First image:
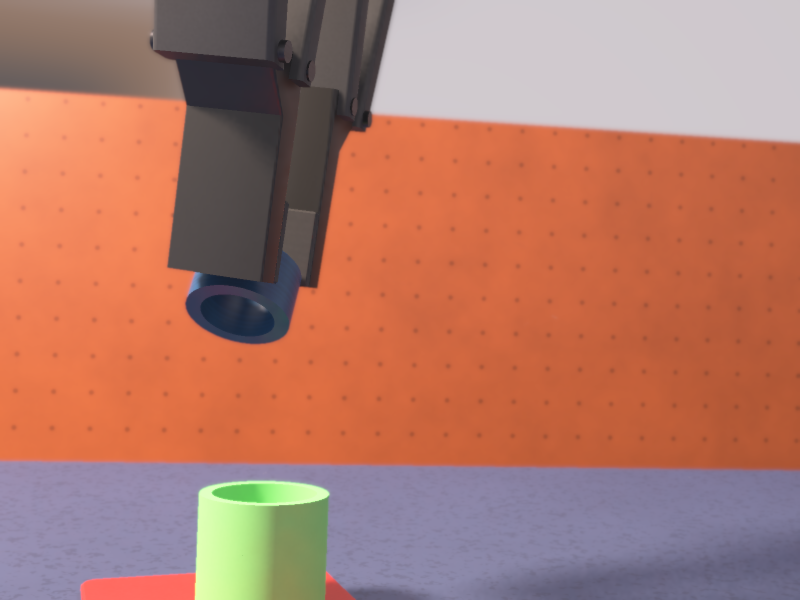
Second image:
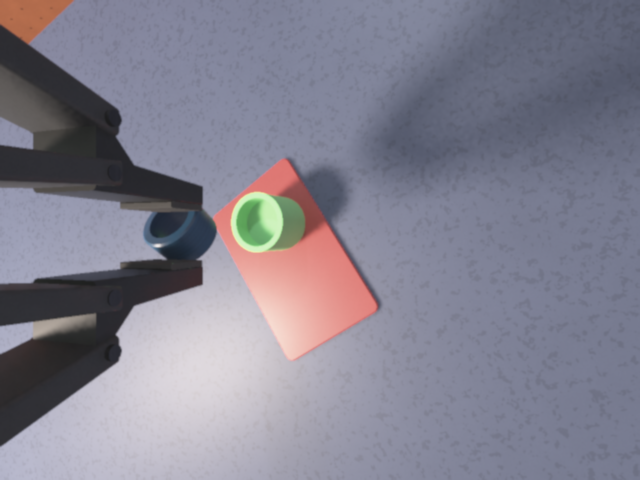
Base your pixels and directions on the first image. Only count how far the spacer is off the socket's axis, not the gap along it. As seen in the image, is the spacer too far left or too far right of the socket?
Too far left

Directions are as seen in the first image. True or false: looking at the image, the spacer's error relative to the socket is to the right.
False

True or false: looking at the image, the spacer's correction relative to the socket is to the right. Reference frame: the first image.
True

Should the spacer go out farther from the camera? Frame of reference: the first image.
Yes

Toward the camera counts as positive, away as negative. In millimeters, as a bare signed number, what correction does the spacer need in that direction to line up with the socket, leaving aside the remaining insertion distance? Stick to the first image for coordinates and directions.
-6.0

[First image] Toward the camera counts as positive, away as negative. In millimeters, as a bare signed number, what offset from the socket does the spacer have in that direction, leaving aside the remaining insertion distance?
6.0

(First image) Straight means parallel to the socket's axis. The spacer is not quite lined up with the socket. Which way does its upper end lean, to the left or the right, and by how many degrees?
To the right, 11.3°

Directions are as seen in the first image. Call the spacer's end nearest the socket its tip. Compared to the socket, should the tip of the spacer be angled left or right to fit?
Right.

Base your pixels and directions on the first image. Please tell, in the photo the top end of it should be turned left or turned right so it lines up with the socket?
left

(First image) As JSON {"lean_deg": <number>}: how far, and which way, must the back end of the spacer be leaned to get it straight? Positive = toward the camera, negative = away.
{"lean_deg": 31.6}
